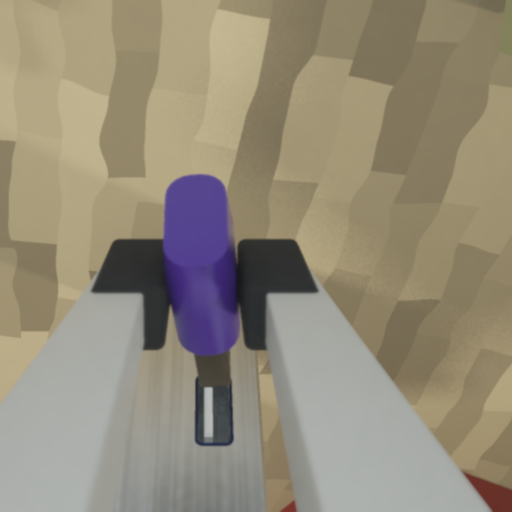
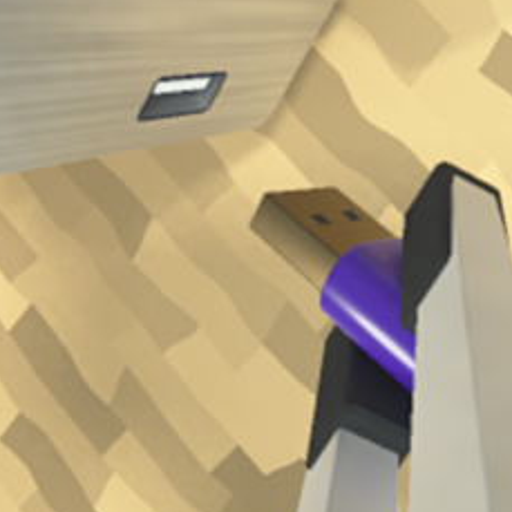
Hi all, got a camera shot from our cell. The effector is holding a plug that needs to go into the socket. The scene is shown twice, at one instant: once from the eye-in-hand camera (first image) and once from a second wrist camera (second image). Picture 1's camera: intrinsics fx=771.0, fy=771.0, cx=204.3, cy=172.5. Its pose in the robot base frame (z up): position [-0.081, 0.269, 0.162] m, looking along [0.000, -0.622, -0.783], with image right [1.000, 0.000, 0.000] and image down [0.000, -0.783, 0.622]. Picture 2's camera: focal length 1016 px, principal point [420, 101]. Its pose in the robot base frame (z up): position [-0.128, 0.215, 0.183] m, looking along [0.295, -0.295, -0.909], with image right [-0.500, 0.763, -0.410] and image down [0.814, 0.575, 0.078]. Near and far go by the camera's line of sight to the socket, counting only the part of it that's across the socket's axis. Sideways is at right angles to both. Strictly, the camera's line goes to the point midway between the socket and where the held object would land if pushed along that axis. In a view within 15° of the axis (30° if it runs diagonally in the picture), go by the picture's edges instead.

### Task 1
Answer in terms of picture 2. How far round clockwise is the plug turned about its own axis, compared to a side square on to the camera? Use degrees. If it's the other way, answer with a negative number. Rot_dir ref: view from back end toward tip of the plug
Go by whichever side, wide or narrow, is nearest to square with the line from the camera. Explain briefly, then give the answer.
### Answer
Across its tip, its midline runs from [284, 222] to [300, 187]
Square to the camera, that would run from [278, 220] to [306, 189]
So it's rolled about 28° anticlockwise
So: -28

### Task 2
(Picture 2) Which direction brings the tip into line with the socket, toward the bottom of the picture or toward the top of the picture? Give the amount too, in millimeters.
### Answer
up, 1.7 mm

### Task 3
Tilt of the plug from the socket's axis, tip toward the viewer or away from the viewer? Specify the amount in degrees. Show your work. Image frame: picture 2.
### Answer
Tip at [292, 205]
10 mm back along its center line: [355, 258]
If it were straight, that would be at [361, 262]
The difference has a component of 4.6 px toward the viewer
At about 2.37 px/mm, that's 4.6 / 2.37 = 1.9 mm
Its back end leans asin(1.9 / 10) = 11° that way, so its tip points away from the viewer
So: away, 11°

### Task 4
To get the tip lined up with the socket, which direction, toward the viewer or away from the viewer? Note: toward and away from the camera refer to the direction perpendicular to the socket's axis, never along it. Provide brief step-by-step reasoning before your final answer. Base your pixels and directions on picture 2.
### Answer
Picture 2: tip at [292, 205], socket at [183, 95]
Picture 1: tip at [214, 349], socket at [213, 408]
Let g be the gap along the axis, d the offset away from picture 2's camera, and s the offset downward in picture 2
s ≈ 1.7 mm
In picture 2 it looks 16.4 mm out along the axis: 0.89 g + 0.46 d = 16.4
In picture 1 it looks 8.4 mm out along the axis: 0.57 g + 0.74 d - 0.36 s = 8.4
Solving: g = 20.2 mm, d = -3.3 mm
So: away

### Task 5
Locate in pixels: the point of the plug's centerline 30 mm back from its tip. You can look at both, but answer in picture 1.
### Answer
[196, 225]

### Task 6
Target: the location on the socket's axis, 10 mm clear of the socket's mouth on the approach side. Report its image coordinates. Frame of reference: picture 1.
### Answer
[214, 371]

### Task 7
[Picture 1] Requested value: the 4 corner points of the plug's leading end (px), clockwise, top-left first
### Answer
[199, 314], [228, 312], [231, 386], [199, 387]

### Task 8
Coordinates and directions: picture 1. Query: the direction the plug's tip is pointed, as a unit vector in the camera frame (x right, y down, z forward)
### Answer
[0.08, 0.66, 0.75]

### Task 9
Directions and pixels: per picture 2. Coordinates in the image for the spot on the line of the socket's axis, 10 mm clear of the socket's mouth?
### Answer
[244, 145]

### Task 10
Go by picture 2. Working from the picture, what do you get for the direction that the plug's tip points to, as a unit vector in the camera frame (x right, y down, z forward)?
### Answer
[-0.72, -0.51, 0.48]

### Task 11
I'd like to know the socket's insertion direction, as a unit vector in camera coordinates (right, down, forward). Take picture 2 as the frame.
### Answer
[-0.76, -0.57, 0.29]

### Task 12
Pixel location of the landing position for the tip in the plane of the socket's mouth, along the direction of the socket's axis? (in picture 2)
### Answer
[163, 97]

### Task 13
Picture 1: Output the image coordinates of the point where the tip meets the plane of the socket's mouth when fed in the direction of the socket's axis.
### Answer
[213, 428]

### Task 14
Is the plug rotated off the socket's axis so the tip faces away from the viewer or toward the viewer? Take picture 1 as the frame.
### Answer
away
